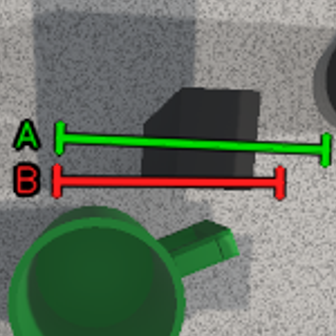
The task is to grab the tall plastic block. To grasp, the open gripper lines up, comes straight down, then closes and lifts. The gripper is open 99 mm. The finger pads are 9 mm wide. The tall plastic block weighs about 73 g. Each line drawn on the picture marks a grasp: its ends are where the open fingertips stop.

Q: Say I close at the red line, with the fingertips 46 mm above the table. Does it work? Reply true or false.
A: true
